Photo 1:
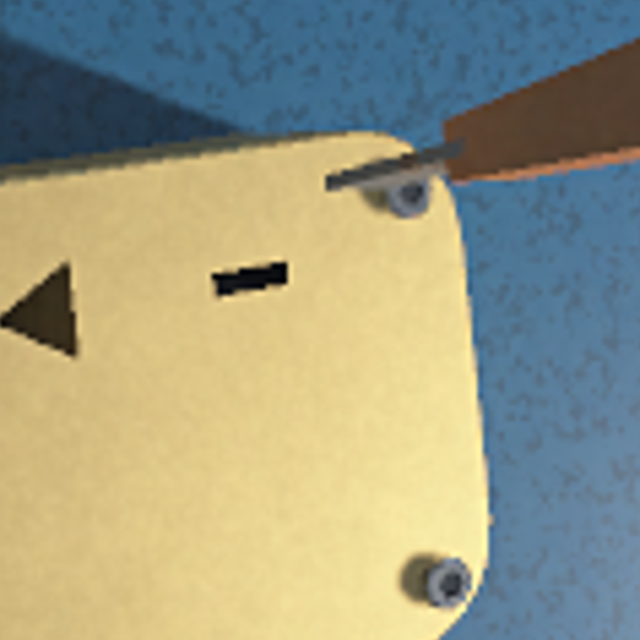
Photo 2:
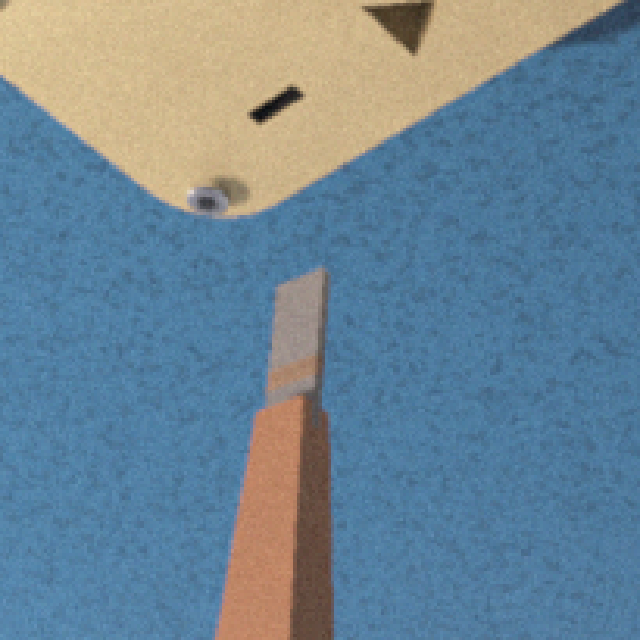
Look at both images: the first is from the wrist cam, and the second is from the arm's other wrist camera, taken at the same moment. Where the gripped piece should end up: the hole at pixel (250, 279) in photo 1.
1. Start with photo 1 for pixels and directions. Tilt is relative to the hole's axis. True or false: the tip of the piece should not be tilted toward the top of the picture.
False
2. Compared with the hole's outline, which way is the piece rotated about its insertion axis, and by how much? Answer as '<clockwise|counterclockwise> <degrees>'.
clockwise 6.0
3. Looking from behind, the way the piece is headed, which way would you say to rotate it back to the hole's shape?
Counterclockwise.
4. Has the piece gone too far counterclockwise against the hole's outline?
No
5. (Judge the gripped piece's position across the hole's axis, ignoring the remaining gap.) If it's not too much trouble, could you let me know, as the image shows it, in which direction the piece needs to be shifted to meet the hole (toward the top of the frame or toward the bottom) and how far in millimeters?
Toward the bottom of the frame, 7.4 mm
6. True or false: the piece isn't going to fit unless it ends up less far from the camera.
False
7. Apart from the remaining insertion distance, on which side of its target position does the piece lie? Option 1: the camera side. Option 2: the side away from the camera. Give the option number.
1
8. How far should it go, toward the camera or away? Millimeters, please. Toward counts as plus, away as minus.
-1.6 mm
